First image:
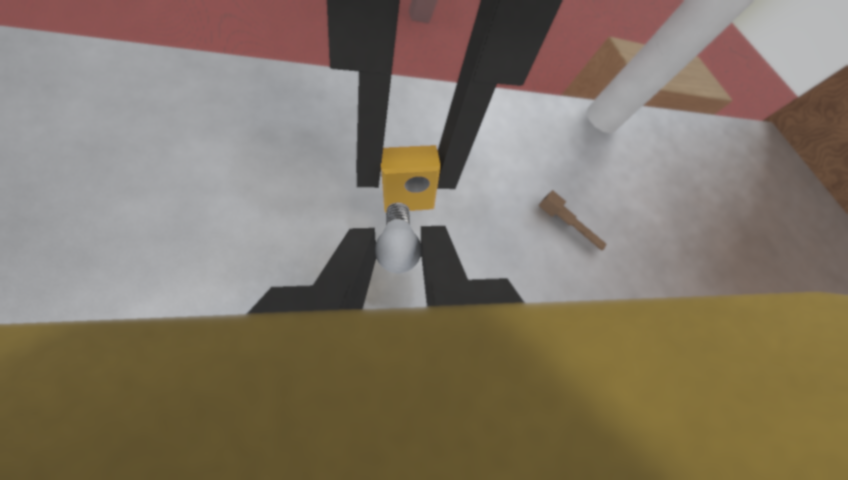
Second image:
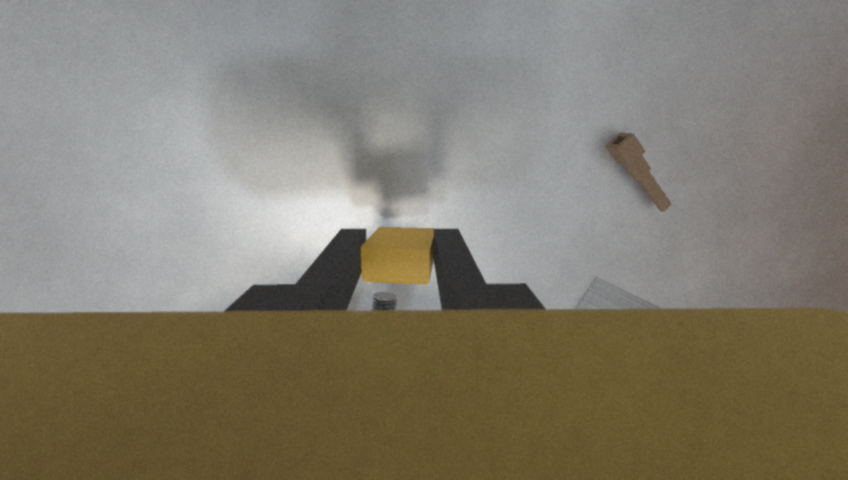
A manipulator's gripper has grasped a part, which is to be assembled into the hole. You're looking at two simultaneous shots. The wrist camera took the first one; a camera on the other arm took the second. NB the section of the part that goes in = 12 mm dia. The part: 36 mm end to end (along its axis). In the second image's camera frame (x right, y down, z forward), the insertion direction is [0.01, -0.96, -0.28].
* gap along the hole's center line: 12.4 mm
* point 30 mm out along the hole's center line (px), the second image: (407, 333)
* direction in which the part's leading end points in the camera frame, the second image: [0.09, -0.99, -0.13]
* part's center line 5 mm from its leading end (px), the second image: (384, 305)
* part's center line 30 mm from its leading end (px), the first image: (398, 257)
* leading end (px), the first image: (397, 210)
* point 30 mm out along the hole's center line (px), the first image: (424, 234)
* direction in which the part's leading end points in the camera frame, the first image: [-0.06, -0.77, 0.64]
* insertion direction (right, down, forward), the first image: [-0.12, -0.86, 0.50]
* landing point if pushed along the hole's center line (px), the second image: (384, 270)
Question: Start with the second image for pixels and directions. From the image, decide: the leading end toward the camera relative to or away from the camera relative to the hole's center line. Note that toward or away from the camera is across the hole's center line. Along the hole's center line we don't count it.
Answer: away
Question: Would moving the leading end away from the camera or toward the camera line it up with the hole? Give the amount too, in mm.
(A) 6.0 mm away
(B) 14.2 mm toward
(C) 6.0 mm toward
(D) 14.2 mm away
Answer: C
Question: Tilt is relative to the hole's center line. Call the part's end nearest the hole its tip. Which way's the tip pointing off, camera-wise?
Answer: Away from the camera.
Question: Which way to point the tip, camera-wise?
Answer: Toward the camera.
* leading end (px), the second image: (385, 295)
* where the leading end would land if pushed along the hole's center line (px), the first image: (395, 190)
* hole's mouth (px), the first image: (417, 184)
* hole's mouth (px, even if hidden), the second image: (406, 275)
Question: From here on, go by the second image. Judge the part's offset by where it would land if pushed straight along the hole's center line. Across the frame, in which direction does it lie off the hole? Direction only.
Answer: left
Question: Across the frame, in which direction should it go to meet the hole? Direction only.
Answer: right
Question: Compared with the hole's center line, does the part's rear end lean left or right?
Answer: left
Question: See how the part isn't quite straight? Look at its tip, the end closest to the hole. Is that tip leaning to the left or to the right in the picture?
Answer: Right
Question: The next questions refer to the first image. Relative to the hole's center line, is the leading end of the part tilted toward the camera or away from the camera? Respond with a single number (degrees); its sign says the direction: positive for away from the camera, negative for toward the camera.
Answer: 10
